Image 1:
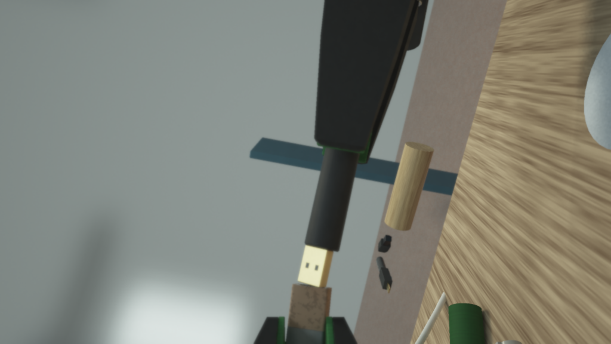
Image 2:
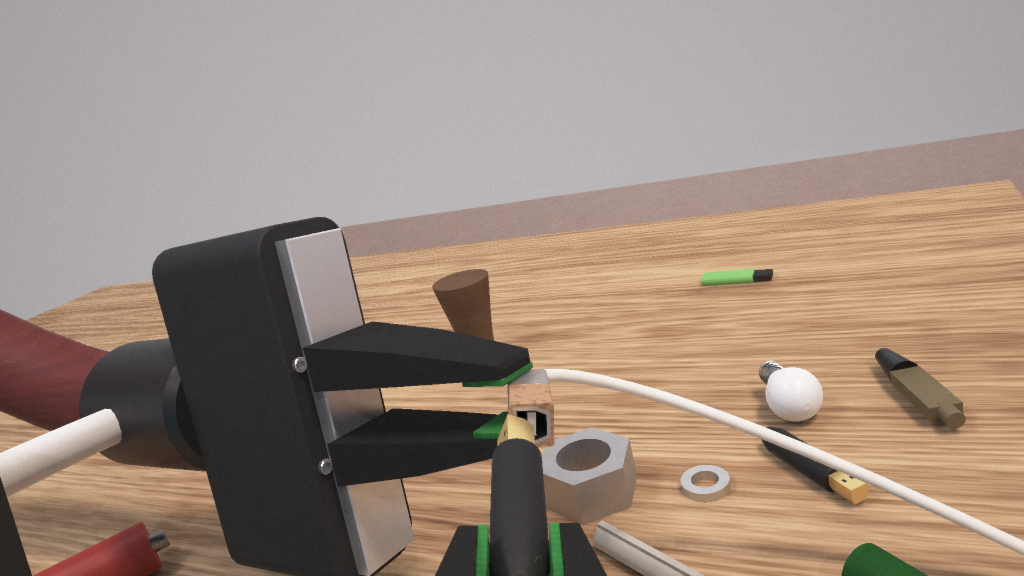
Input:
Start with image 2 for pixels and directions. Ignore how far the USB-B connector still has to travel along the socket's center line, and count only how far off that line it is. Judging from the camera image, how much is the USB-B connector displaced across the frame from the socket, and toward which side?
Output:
4 mm toward the left
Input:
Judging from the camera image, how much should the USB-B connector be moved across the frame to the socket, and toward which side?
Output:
4 mm toward the right
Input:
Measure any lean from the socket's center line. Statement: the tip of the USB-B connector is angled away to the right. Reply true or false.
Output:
true
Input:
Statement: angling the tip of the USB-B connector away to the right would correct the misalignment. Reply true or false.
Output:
false
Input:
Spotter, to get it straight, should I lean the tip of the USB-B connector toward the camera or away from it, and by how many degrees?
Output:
Away from the camera, 7°
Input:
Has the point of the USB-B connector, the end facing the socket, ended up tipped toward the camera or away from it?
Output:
Toward the camera
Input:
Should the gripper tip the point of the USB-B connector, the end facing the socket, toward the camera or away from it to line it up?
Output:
Away from it
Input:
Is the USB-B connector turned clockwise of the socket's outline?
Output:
Yes.
